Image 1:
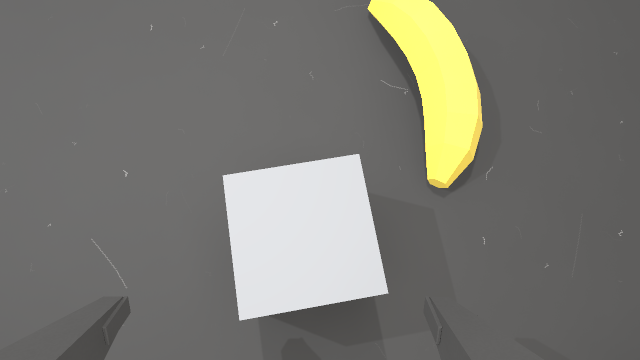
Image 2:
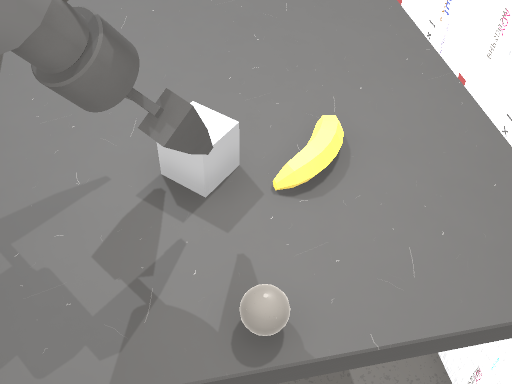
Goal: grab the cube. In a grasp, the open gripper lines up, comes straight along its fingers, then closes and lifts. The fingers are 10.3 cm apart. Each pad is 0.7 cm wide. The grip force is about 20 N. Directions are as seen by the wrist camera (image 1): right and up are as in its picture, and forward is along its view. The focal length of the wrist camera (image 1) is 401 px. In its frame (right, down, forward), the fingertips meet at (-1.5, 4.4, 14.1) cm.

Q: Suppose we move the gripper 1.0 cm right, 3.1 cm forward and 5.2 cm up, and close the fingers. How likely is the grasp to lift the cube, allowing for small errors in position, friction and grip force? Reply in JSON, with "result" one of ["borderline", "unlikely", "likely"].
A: {"result": "unlikely"}

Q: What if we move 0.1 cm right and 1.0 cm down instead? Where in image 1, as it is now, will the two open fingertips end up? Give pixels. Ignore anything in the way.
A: (133, 332) and (427, 332)

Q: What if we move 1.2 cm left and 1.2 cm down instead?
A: (96, 337) and (391, 336)

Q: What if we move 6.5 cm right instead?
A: (317, 303) and (608, 304)

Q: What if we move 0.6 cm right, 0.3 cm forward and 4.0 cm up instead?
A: (150, 188) and (438, 190)

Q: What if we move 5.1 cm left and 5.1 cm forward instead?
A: (73, 270) and (290, 271)

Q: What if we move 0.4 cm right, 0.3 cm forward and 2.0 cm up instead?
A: (143, 245) and (432, 246)

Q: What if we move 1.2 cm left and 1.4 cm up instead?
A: (94, 263) and (389, 264)
